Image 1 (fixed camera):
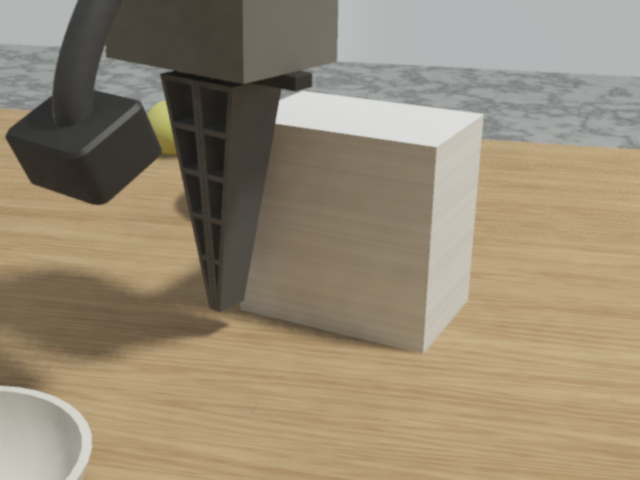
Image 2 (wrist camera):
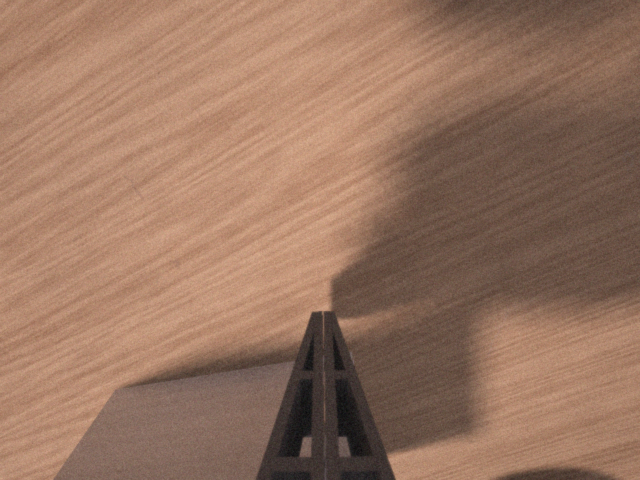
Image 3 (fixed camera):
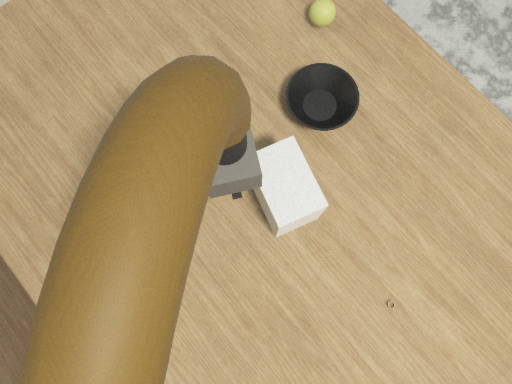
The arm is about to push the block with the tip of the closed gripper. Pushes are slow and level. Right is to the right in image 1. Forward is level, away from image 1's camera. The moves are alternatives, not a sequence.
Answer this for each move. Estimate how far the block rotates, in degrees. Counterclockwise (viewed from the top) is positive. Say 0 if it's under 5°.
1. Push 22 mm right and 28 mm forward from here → -20
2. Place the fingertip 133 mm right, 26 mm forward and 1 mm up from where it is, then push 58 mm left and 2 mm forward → 0
